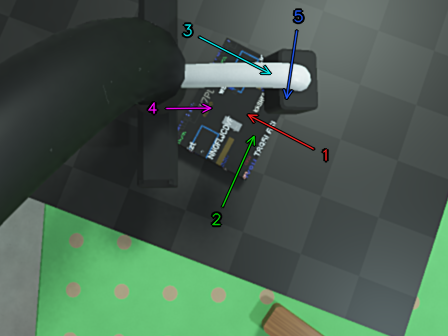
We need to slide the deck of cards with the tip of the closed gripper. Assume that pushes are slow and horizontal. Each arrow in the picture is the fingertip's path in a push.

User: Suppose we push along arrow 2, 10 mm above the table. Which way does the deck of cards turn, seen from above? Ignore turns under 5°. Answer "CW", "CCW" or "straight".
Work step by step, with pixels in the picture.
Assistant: The push goes from (222, 206) to (254, 136).
In the picture, it goes mostly up.
The center of mass is at (235, 109).
The push's line passes right of the center of mass.
Pushing up, right of the center of mass, turns it counterclockwise.
Answer: CCW
